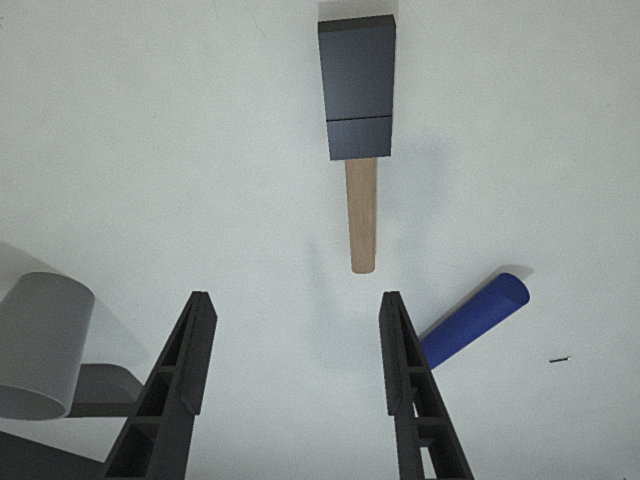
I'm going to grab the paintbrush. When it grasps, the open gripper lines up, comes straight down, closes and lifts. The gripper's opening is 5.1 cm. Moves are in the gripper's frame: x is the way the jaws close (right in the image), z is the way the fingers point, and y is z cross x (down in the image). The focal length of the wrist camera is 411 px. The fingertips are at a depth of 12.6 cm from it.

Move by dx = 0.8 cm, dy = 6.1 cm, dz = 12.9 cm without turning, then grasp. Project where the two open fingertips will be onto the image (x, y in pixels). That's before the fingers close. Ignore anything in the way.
(281, 175) and (364, 175)

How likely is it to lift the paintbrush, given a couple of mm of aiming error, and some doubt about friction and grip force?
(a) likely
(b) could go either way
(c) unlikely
c

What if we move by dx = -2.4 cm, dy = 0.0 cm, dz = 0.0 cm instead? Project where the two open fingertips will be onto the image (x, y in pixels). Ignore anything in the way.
(135, 304) and (302, 304)

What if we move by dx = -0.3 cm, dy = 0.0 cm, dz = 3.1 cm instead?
(219, 228) and (363, 228)
